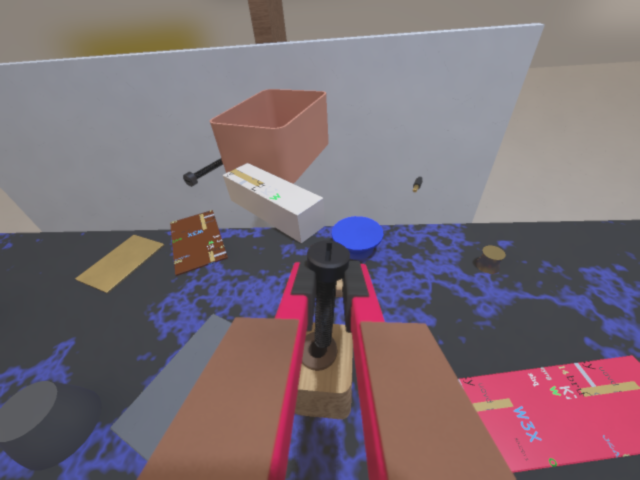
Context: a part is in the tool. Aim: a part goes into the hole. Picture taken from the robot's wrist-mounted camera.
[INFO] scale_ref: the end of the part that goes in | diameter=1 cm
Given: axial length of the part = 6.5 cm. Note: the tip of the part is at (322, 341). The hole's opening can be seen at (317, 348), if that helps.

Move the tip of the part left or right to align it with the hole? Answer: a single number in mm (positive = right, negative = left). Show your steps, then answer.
Tip at (322, 341), hole at (317, 348)
Gap along the axis ≈ 0.8 mm
Pushed straight in, it lands at (322, 341)
Its miss has a component of 6.2 px right
Scale that way ≈ 1.76 px/mm
Offset = 6.2 / 1.76 = 3.5 mm
Answer: -3.5
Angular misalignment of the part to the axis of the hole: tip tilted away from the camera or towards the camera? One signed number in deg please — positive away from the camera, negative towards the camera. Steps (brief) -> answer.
Tip at (322, 341)
50 mm back along its center line: (326, 277)
If it were straight, that would be at (316, 285)
The difference has a component of 7.3 px away from the camera
At about 1.68 px/mm, that's 7.3 / 1.68 = 4.3 mm
Its upper end leans asin(4.3 / 50) = 5° that way, so its tip points towards the camera
Answer: -5
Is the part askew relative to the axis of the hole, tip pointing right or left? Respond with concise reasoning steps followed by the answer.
Tip at (322, 341)
50 mm back along its center line: (326, 277)
If it were straight, that would be at (316, 285)
The difference has a component of 12.0 px right
At about 2.16 px/mm, that's 12.0 / 2.16 = 5.6 mm
Its upper end leans asin(5.6 / 50) = 6° that way, so its tip points left
Answer: Left
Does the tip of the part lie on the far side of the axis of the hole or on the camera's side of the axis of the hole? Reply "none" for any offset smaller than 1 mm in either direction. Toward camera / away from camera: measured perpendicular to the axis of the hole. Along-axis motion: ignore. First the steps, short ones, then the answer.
Tip at (322, 341), hole at (317, 348)
Gap along the axis ≈ 0.8 mm
Pushed straight in, it lands at (322, 341)
Its miss has a component of 5.9 px away from the camera
Scale that way ≈ 1.65 px/mm
Offset = 5.9 / 1.65 = 3.6 mm
Answer: Far side
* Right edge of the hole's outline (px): (326, 347)
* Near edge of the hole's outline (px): (318, 357)
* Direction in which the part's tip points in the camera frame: [-0.03, 0.81, 0.59]
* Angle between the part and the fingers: 69°
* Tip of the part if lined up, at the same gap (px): (317, 347)
